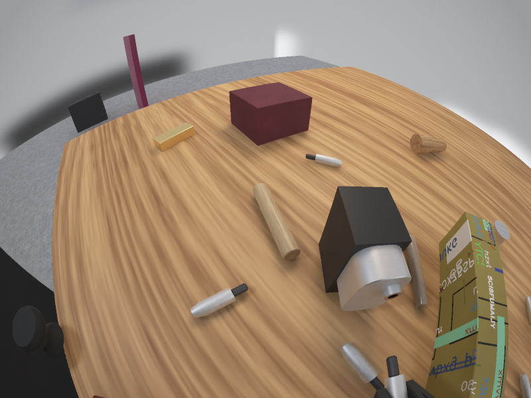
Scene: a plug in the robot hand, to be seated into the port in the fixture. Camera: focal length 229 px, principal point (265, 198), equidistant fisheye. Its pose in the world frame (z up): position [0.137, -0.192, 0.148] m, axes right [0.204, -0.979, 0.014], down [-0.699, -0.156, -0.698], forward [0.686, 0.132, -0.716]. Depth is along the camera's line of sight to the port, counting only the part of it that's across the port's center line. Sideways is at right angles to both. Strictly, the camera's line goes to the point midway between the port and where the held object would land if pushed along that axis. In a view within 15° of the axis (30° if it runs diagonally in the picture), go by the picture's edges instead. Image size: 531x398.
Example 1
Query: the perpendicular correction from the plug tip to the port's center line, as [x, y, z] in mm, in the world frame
[0.7, -3.3, 8.0]
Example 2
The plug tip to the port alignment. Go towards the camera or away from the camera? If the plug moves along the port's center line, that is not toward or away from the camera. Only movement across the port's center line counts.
towards
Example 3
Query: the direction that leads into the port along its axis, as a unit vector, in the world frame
[0.98, 0.20, 0.00]
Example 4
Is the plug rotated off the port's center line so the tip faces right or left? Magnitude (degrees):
left, 1 deg
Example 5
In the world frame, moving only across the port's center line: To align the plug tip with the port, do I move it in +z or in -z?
+z
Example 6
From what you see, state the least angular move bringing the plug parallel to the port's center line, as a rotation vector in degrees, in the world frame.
[1, -6, 3]
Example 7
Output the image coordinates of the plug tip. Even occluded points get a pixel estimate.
(391, 356)
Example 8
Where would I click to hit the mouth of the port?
(393, 296)
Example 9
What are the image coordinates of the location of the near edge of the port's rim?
(392, 294)
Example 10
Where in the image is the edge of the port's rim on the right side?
(398, 294)
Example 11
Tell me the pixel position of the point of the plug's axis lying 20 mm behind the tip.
(396, 394)
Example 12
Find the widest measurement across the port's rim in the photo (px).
11 px
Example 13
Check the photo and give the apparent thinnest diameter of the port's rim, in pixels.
3 px
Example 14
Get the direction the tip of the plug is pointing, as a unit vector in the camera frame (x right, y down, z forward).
[0.05, -0.63, 0.77]
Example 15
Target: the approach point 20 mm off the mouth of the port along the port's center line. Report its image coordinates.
(401, 333)
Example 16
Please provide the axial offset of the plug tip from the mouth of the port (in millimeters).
30.0 mm
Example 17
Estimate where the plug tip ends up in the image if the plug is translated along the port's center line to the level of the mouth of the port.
(380, 302)
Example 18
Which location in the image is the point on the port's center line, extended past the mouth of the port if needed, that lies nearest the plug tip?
(405, 352)
